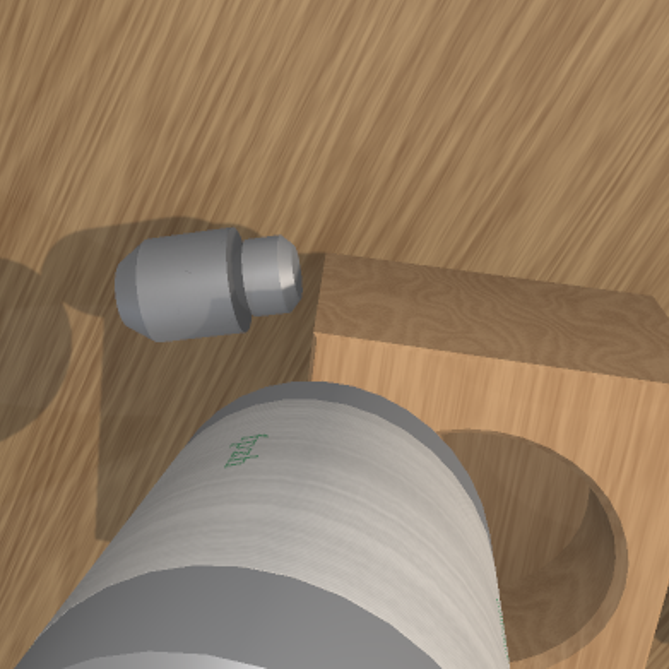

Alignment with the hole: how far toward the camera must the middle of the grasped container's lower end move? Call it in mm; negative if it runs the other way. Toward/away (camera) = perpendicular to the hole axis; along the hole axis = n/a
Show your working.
Leading end at x=321, y=538, hole at x=470, y=560
Gap along the axis ≈ 29.9 mm
Pushed straight in, it lands at x=330, y=440
Its miss has a component of 115.9 px toward the camera
Scale that way ≈ 4.11 px/mm
Offset = 115.9 / 4.11 = 28.2 mm
Answer: -28.2
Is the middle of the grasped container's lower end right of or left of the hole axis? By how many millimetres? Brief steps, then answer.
Leading end at x=321, y=538, hole at x=470, y=560
Gap along the axis ≈ 29.9 mm
Pushed straight in, it lands at x=330, y=440
Its miss has a component of 135.5 px left
Scale that way ≈ 4.87 px/mm
Offset = 135.5 / 4.87 = 27.8 mm
Answer: left, 27.8 mm
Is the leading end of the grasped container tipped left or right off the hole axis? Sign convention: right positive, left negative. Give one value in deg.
+3
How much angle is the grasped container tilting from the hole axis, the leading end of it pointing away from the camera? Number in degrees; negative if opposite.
+13
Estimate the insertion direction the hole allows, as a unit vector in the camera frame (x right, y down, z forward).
[0.15, -0.28, 0.95]
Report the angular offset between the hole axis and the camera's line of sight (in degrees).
40°
